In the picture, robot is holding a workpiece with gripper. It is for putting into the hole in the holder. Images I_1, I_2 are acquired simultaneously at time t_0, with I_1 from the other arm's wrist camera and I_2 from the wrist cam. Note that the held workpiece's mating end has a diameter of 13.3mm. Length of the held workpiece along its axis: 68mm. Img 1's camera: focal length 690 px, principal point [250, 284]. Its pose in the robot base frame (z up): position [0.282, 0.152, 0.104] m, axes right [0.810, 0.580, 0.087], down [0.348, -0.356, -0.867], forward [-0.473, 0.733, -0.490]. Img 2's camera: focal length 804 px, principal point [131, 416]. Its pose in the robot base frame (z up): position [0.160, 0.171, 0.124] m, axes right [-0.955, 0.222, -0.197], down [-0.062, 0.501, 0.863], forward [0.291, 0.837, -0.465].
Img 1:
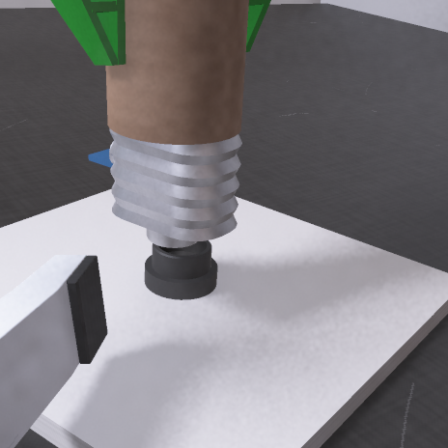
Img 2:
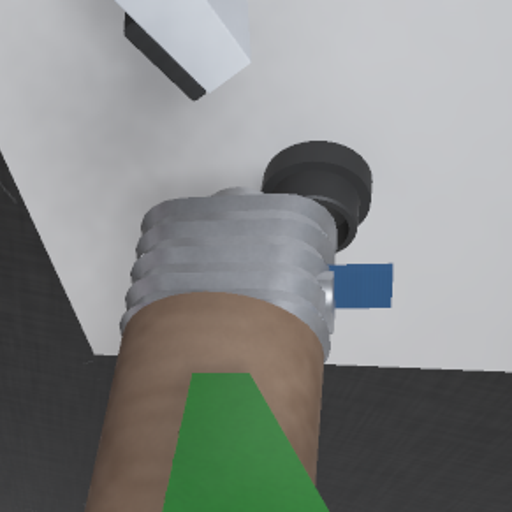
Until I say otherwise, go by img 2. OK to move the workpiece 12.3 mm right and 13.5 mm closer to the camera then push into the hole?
Not yet. That move goes the wrong way. Shift the workpiece 12.3 mm right and 13.5 mm farther from the camera. Then push it straight in.
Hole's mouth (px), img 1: [182, 244]
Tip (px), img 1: [173, 236]
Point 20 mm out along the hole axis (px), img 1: [185, 175]
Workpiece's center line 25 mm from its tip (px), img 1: [175, 137]
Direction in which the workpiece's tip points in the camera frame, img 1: [-0.07, 0.88, 0.47]
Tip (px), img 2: [240, 215]
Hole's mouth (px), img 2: [311, 229]
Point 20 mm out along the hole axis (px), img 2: [300, 317]
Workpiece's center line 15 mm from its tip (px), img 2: [230, 286]
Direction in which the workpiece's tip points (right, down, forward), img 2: [0.17, -0.87, 0.47]
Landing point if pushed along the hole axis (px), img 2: [249, 167]
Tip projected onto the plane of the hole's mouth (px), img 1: [172, 275]
